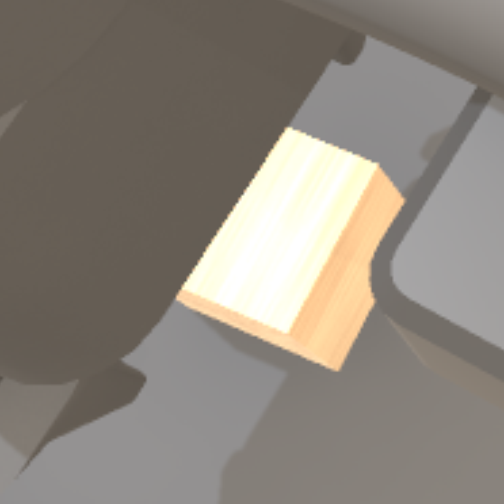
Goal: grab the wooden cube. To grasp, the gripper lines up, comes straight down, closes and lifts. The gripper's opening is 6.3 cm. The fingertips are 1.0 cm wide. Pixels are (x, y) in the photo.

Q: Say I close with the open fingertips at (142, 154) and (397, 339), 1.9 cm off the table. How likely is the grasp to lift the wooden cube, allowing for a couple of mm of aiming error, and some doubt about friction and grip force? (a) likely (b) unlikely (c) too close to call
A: a
